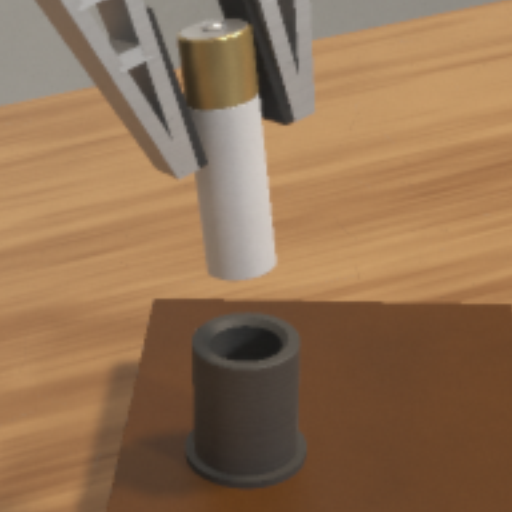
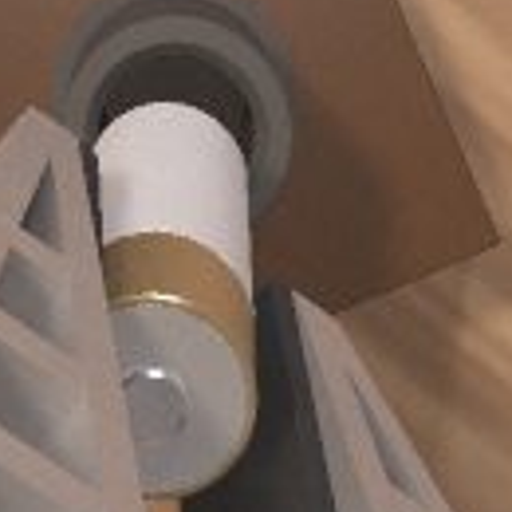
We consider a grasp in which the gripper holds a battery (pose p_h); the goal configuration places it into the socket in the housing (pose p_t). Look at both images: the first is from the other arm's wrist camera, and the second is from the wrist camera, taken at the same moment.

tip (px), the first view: (241, 267)
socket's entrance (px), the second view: (176, 135)

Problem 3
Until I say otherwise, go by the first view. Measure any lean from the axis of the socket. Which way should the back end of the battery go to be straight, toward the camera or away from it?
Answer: Toward the camera, by 5°.
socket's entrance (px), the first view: (245, 339)
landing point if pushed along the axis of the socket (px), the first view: (241, 335)
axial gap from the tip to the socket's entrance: 16.4 mm
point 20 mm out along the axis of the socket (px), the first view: (245, 255)
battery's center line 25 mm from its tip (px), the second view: (160, 274)
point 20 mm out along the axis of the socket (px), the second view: (179, 169)

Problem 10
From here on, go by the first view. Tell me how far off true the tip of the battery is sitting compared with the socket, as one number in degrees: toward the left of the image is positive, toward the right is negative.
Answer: -6°
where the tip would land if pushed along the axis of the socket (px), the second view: (165, 151)
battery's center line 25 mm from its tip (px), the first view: (228, 153)
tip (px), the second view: (166, 179)

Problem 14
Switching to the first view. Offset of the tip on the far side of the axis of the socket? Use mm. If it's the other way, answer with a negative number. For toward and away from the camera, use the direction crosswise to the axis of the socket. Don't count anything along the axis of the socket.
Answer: 1.6

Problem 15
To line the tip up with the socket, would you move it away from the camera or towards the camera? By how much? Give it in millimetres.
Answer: 1.6 mm towards
